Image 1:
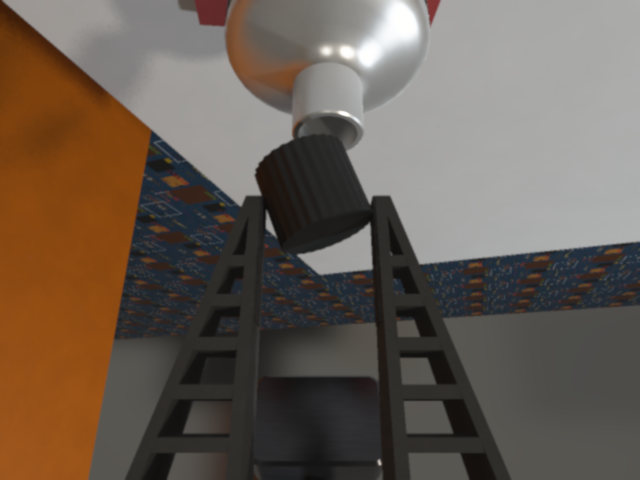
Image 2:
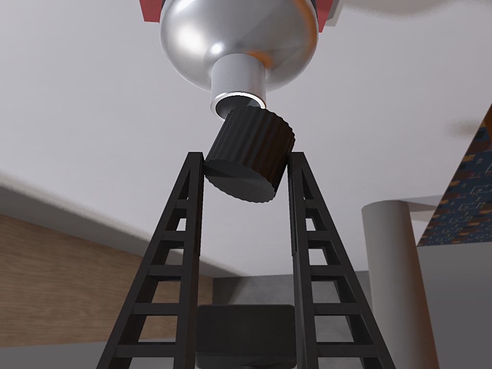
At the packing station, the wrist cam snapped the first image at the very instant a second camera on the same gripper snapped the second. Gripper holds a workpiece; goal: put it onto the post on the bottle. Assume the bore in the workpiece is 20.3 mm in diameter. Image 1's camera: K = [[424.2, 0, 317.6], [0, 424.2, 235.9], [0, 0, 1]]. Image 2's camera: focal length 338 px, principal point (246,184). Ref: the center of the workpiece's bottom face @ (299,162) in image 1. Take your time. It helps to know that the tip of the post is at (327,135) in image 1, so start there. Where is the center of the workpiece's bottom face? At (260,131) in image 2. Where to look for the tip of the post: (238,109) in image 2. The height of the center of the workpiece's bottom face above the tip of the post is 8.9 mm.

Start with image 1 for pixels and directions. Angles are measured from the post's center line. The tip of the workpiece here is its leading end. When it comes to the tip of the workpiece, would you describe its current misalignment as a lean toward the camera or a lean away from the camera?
Toward

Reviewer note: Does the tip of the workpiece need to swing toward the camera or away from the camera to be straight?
The tip needs to swing 4° away from the camera.

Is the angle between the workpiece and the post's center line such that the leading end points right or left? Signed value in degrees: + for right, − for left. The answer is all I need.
-21

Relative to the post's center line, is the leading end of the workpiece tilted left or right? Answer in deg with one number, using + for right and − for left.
-21

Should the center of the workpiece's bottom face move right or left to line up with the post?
right

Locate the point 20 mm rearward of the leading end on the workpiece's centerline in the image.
(326,229)

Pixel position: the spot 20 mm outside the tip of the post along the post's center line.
(328,200)

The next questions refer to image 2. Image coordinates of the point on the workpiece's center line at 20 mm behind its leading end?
(239,179)

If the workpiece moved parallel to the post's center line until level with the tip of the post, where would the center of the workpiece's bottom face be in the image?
(259,109)

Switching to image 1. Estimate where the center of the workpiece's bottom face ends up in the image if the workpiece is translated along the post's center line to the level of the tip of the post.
(300,134)

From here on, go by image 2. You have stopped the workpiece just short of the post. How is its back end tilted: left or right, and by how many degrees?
Left, 20°

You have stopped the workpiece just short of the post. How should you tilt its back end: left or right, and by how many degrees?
Right, 20°
